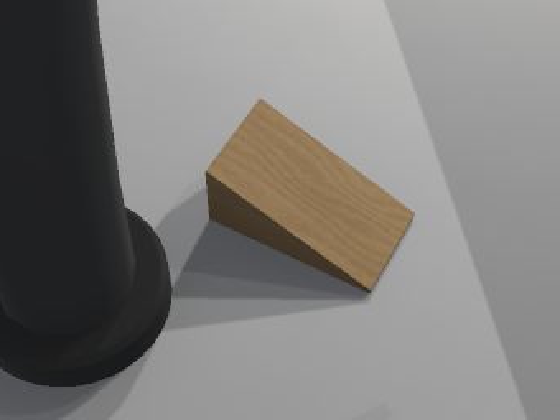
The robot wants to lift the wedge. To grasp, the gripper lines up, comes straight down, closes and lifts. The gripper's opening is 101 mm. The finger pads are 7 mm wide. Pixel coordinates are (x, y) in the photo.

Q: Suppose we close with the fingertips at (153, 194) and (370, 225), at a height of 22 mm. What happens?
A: It slips out of the fingers as they lift.
